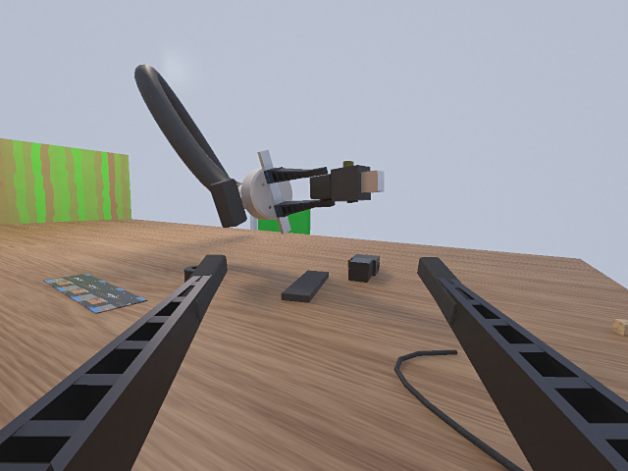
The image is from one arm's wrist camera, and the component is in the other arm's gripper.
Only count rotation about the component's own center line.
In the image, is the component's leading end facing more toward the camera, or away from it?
Toward
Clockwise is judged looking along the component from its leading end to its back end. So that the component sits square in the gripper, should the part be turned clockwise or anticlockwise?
Anticlockwise
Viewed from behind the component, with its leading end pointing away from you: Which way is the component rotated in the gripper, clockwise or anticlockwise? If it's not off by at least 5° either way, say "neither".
Anticlockwise
